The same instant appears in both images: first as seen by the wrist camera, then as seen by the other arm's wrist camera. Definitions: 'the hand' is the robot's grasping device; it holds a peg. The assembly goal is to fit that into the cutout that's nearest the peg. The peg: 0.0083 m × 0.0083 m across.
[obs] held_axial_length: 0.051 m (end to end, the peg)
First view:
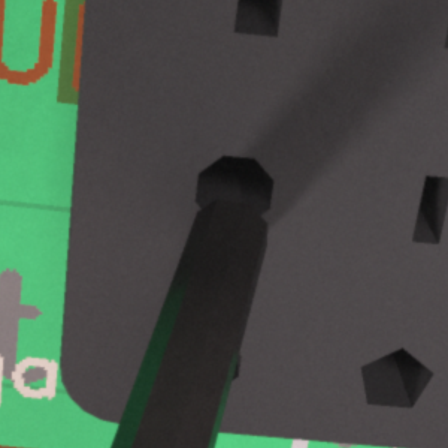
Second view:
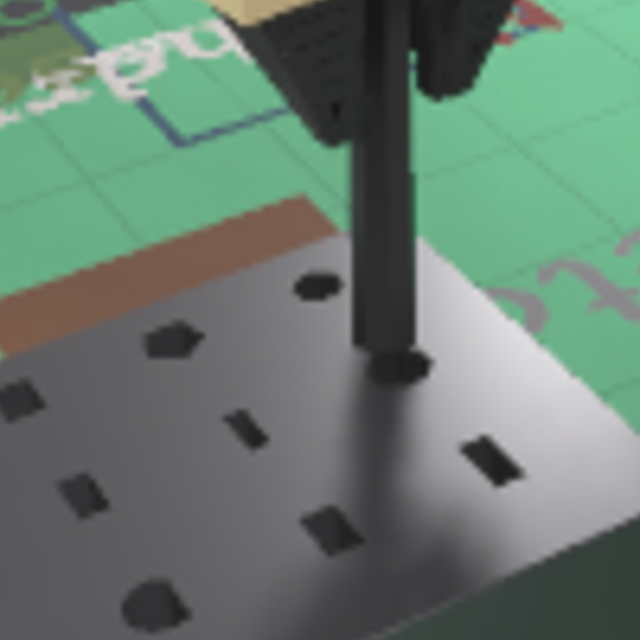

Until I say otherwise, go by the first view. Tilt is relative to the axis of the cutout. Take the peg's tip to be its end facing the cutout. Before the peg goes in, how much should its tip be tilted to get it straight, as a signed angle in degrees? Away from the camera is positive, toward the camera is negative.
+13°

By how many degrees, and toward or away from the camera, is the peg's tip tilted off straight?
13 degrees, toward the camera.

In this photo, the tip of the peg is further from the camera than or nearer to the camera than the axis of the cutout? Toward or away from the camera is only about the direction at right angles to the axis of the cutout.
further

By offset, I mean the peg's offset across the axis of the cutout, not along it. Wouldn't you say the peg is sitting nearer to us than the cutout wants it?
No

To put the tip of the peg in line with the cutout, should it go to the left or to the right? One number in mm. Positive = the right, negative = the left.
0.7

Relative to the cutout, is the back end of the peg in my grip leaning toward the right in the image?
No

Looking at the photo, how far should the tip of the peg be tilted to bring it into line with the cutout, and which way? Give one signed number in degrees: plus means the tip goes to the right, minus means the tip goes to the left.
-16°
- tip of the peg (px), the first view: [232, 228]
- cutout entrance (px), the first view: [234, 191]
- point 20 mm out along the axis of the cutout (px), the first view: [245, 289]
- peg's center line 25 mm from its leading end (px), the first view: [174, 414]
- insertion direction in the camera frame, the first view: [0.00, -0.32, 0.95]
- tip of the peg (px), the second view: [383, 344]
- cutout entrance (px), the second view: [399, 367]
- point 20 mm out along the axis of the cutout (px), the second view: [387, 246]
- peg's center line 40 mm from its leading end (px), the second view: [381, 57]
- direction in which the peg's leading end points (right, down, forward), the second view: [0.01, 0.99, 0.17]
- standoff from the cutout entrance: 1.6 mm
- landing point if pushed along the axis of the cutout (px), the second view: [384, 354]
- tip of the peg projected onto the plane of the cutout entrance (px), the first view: [231, 221]

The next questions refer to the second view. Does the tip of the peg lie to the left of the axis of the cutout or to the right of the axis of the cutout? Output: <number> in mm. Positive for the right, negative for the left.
-1.8

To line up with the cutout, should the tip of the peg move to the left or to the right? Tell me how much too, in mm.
right, 1.8 mm
